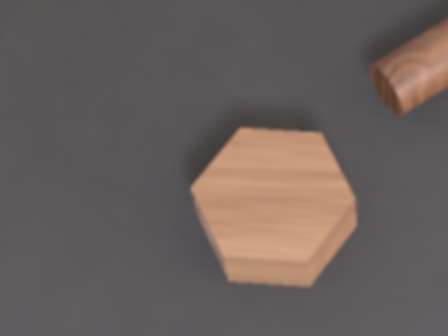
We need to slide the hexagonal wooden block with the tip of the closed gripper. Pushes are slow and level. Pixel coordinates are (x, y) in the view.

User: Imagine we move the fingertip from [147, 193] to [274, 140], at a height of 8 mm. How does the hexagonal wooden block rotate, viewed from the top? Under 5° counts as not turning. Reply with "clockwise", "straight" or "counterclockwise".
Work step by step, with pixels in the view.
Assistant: In the view, it goes mostly right.
The center of mass is at [275, 206]. Projected to the push's height, it's at [275, 211].
The push's line passes above the center of mass.
Pushing right, above the center of mass, turns it clockwise.
Answer: clockwise
